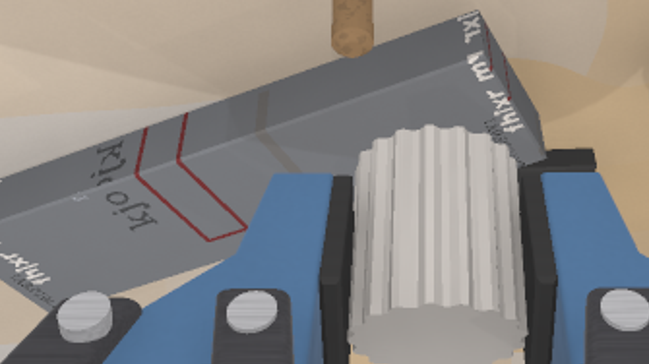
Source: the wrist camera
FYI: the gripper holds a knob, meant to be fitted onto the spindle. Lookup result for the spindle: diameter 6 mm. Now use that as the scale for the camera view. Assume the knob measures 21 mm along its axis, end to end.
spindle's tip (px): (352, 49)
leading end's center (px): (436, 168)
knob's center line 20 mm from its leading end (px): (437, 332)
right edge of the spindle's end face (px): (364, 49)
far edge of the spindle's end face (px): (352, 57)
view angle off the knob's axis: 60°
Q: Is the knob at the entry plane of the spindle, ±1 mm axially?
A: no
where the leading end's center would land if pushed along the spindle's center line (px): (427, 42)
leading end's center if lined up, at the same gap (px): (351, 176)
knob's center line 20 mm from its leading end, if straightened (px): (447, 322)
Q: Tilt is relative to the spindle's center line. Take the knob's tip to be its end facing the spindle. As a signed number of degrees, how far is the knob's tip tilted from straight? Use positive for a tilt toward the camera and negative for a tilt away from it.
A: +7°
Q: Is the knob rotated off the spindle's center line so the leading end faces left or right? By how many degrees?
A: right, 3°
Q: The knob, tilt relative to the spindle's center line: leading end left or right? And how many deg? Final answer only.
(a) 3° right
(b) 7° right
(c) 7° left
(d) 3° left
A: a
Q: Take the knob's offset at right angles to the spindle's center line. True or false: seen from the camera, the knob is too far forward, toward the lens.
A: True
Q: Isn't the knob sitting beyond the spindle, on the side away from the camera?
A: No
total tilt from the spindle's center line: 7°
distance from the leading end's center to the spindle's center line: 10.6 mm
